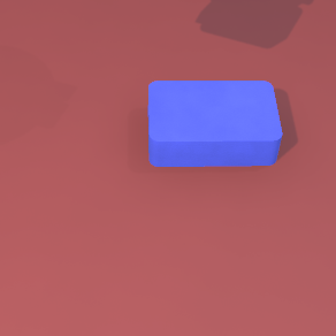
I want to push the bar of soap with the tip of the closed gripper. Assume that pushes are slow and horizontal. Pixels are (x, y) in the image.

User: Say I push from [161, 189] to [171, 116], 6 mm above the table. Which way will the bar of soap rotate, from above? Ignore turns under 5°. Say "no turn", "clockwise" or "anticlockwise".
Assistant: clockwise

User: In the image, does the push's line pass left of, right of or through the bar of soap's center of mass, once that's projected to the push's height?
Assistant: Left of it

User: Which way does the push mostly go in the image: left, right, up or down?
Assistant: up
